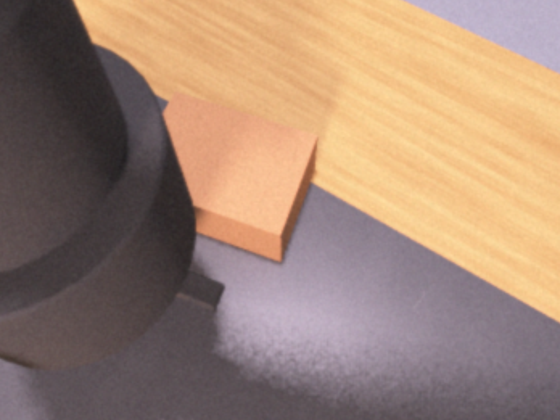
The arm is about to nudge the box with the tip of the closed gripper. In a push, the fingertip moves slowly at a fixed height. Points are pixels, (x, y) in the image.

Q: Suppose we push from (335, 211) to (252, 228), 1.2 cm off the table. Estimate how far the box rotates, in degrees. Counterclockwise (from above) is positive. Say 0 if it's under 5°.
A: -19
